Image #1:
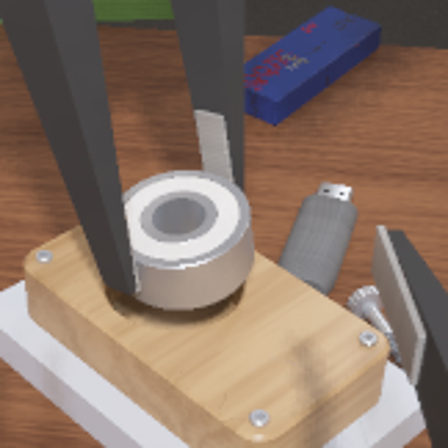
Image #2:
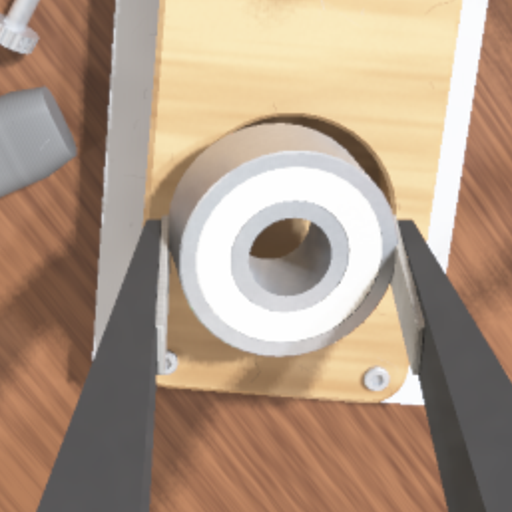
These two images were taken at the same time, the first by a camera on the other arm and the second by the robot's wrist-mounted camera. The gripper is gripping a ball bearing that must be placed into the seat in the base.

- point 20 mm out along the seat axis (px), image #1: [174, 215]
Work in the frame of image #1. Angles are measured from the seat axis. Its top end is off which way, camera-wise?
Toward the camera.
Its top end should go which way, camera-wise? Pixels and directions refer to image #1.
Away from the camera.
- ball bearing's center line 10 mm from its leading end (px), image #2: [284, 247]
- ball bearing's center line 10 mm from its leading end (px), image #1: [180, 228]
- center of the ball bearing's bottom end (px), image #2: [271, 222]
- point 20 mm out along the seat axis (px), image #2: [297, 261]
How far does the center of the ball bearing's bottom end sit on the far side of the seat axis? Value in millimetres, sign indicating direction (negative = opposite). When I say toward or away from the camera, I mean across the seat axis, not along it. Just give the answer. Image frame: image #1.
2
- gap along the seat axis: 6 mm
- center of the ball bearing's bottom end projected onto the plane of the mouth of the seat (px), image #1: [185, 276]
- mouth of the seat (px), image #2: [288, 216]
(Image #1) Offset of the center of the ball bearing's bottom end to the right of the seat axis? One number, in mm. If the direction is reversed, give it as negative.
3
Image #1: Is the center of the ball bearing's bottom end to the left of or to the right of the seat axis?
right
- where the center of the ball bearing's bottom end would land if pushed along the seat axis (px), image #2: [269, 211]
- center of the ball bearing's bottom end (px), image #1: [185, 258]
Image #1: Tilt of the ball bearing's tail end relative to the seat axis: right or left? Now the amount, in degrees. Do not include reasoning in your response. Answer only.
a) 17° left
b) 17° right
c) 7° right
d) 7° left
d
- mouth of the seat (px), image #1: [173, 281]
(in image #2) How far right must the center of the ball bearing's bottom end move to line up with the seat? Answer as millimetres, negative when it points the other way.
3
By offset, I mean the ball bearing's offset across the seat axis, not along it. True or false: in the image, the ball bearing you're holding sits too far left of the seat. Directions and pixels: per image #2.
True
